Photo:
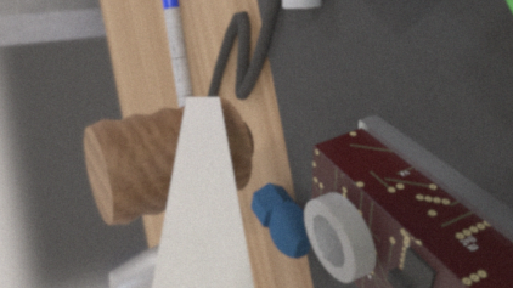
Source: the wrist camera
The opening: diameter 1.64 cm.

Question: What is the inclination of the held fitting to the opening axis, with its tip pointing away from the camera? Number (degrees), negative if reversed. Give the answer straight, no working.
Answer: 9.9

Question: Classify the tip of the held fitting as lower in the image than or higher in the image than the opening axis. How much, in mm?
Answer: higher, 38.4 mm

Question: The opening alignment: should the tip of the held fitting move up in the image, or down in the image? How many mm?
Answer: down, 38.4 mm

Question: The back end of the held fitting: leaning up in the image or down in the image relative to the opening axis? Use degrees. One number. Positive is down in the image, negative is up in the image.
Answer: -3.2

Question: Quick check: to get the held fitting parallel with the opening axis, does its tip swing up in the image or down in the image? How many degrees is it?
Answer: up, 3.2°

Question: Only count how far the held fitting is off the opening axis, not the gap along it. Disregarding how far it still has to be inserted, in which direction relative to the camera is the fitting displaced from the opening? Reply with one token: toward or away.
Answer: away

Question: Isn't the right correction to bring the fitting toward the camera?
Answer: Yes

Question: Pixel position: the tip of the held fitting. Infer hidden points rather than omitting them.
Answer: (242, 139)

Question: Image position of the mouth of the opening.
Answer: (327, 241)

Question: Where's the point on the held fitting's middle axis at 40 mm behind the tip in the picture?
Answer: (127, 168)

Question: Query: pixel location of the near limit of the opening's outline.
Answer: (339, 240)

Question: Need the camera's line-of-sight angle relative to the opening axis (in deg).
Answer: 66.3°

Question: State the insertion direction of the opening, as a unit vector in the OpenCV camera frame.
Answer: [0.92, -0.29, 0.27]

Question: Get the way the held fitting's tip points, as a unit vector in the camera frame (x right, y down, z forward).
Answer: [0.89, -0.19, 0.41]

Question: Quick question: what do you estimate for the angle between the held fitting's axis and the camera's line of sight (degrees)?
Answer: 61.5°

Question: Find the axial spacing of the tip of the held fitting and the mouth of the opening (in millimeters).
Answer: 9.4 mm

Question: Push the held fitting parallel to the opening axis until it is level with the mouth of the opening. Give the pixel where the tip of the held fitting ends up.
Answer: (268, 131)
